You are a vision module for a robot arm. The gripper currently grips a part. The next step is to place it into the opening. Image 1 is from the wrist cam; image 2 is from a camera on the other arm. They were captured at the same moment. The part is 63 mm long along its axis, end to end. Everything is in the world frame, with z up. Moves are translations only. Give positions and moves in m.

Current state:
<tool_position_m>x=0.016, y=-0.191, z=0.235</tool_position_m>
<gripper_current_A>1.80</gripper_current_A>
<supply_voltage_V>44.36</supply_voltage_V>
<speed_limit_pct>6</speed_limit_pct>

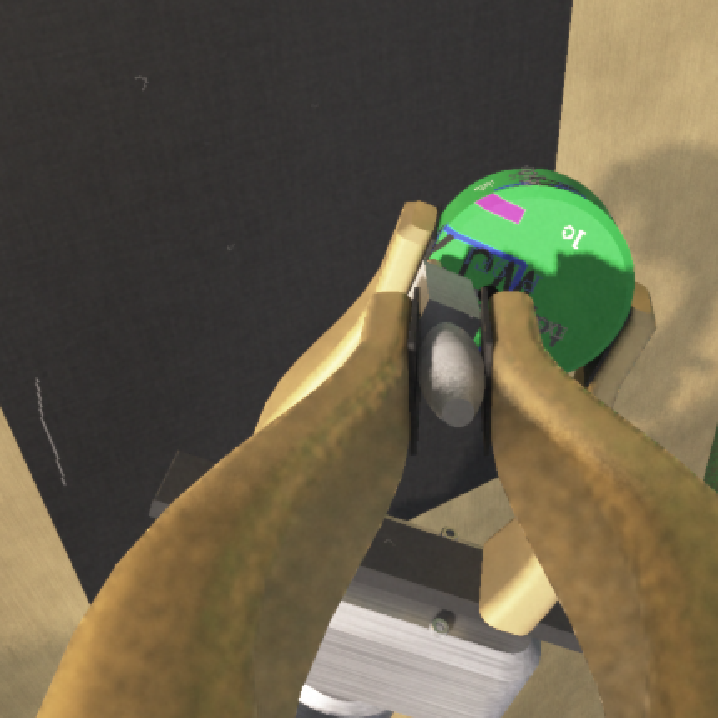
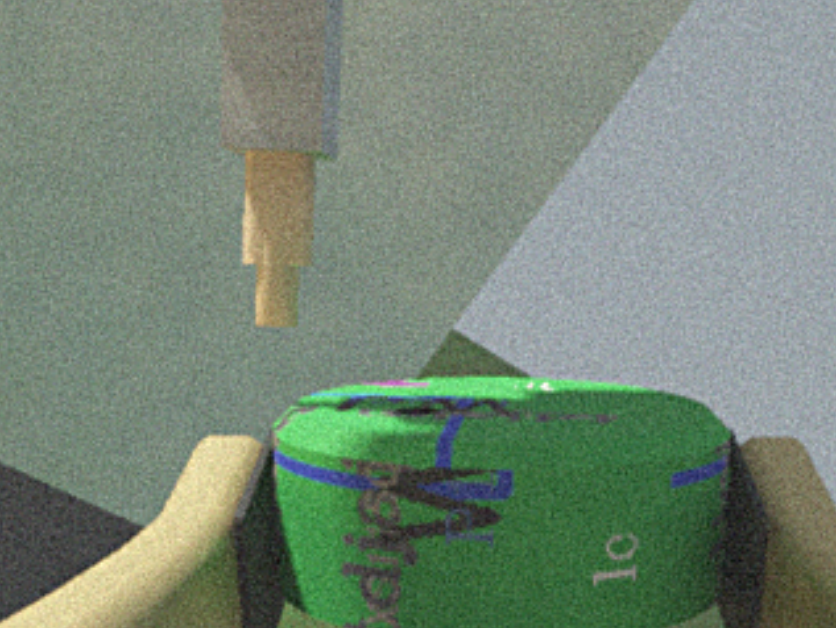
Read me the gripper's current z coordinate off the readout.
0.235 m
